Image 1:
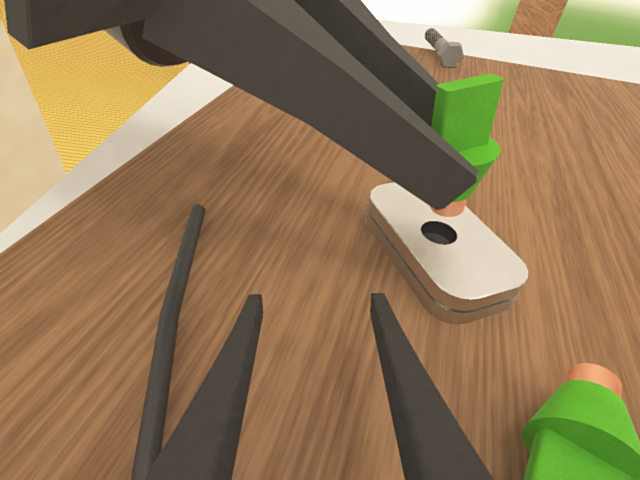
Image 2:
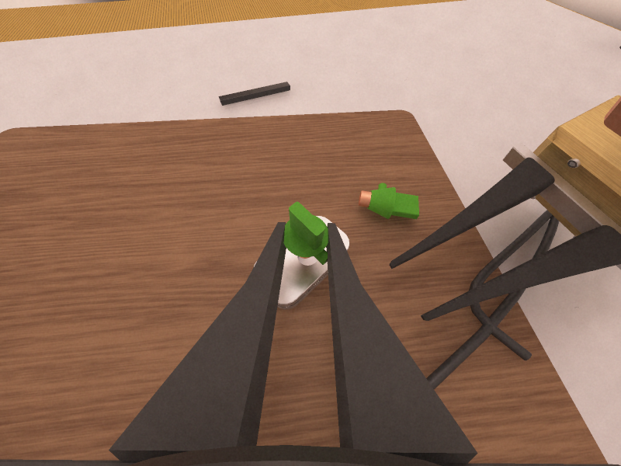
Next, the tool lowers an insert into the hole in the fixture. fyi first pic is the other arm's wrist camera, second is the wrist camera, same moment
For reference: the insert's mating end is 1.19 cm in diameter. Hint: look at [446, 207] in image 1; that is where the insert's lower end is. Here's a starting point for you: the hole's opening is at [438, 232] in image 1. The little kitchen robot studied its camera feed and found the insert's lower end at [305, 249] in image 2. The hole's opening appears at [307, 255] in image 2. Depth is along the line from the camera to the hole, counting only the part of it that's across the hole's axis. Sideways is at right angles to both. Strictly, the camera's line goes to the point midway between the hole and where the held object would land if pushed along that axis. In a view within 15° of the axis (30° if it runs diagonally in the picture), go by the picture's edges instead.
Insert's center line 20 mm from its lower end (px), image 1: [456, 156]
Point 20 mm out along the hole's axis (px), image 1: [455, 187]
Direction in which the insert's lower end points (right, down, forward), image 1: [0.06, 0.76, 0.65]
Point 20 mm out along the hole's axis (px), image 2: [307, 241]
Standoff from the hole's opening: 10 mm
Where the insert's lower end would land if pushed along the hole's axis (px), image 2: [305, 256]
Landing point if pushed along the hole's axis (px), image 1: [438, 229]
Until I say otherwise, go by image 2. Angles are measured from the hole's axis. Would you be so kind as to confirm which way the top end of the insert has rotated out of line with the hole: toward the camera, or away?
Toward
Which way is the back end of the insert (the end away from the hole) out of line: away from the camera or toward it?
Toward it
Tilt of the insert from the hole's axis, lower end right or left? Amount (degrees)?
2° left
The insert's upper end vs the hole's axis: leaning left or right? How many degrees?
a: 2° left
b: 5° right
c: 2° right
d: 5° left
c
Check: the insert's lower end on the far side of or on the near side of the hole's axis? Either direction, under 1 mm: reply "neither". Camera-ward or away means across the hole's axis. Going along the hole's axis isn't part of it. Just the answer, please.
neither
